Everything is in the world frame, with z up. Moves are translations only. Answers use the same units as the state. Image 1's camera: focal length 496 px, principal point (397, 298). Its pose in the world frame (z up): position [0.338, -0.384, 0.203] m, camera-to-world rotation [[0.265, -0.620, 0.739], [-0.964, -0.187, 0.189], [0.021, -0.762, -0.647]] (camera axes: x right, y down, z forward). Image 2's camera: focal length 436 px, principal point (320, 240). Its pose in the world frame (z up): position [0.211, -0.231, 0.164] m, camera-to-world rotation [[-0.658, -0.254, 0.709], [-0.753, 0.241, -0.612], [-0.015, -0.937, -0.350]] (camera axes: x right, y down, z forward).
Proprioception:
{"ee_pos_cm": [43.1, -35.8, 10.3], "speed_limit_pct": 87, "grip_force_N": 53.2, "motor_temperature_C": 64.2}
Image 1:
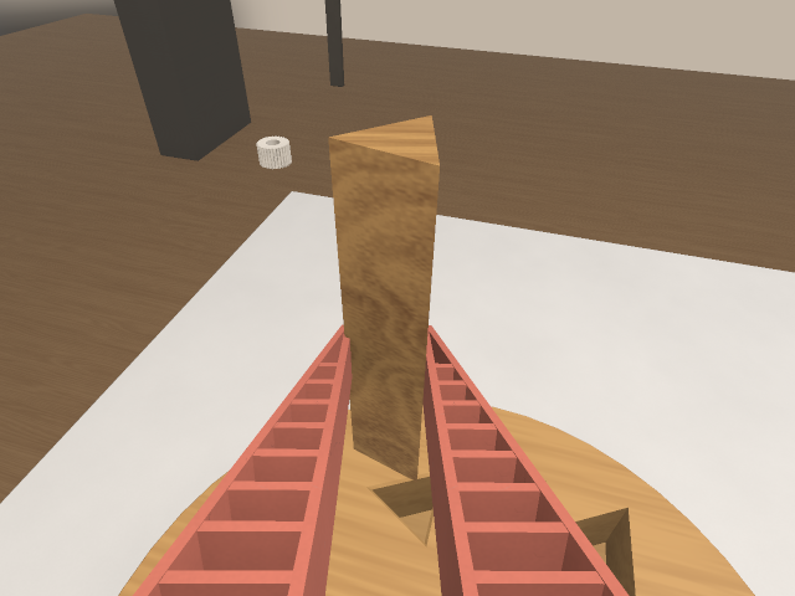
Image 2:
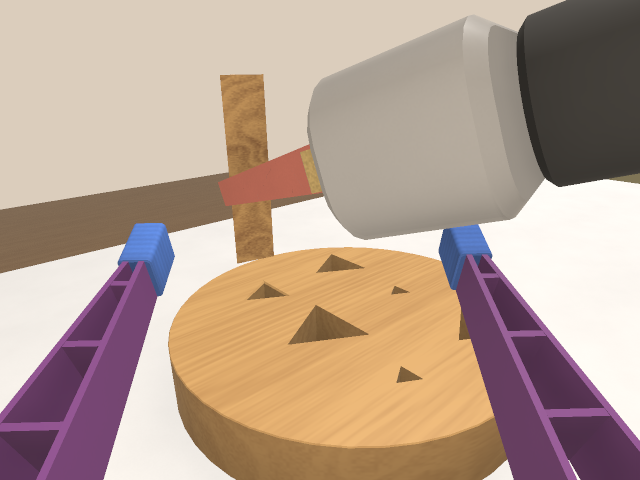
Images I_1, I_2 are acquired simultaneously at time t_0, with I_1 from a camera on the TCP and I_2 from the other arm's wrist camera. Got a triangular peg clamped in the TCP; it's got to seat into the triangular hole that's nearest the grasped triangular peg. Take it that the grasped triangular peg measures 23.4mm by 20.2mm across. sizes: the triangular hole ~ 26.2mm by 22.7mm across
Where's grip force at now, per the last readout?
53.2 N

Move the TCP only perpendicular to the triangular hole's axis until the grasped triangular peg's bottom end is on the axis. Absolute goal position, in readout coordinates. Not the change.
[43.0, -36.5, 10.3]
